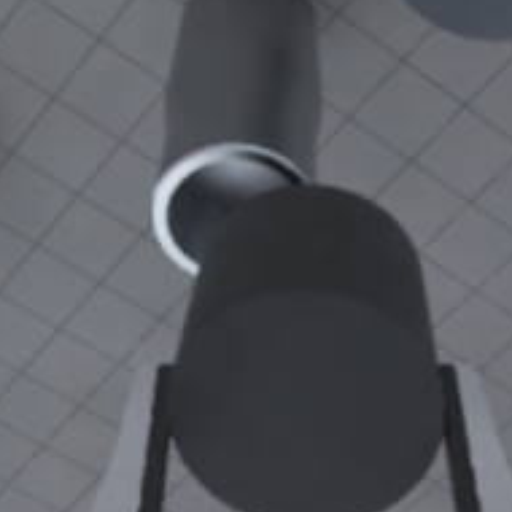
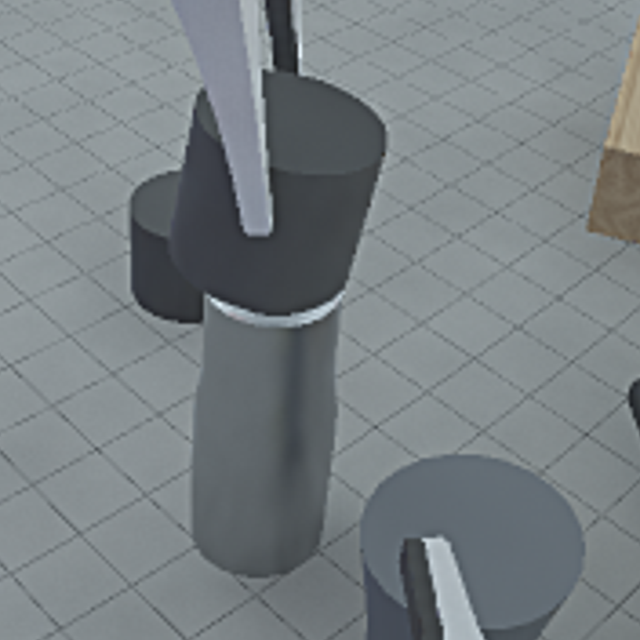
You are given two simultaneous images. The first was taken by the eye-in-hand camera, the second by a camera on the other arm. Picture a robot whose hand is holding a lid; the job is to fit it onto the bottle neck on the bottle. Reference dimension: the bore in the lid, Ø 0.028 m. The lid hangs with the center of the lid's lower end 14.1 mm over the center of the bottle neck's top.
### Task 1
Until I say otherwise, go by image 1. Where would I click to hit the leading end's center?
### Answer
(310, 286)
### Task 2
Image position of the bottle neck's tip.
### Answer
(235, 218)
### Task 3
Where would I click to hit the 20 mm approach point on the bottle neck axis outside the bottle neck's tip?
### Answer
(228, 303)
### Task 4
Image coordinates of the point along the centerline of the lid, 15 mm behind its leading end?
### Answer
(307, 346)
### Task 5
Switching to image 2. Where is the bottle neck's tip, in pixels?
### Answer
(274, 279)
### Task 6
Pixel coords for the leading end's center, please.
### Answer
(258, 255)
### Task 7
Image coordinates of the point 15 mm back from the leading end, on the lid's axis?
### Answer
(276, 186)
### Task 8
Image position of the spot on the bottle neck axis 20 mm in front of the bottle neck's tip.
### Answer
(279, 193)
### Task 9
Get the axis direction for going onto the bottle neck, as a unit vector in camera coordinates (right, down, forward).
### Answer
[0.03, 0.85, 0.53]
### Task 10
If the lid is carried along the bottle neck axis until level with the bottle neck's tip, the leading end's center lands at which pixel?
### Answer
(255, 316)
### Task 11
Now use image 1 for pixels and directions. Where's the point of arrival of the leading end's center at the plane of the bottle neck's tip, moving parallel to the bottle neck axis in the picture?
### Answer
(307, 228)
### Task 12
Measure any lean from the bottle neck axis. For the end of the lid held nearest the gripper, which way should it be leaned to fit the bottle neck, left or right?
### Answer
right
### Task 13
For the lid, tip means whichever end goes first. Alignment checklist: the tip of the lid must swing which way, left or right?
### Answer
left
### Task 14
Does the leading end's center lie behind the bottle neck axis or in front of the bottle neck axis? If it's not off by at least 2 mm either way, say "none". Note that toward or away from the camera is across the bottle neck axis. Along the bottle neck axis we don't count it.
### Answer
none
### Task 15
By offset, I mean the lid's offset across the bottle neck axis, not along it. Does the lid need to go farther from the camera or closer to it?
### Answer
Closer to the camera, by 1.5 mm.
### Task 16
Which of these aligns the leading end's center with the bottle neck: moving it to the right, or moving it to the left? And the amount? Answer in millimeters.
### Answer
11.5 mm left
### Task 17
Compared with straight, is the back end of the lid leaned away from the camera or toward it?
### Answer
Toward the camera
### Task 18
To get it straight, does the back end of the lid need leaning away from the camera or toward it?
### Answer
Away from the camera
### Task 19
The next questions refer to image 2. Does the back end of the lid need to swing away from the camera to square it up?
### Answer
No
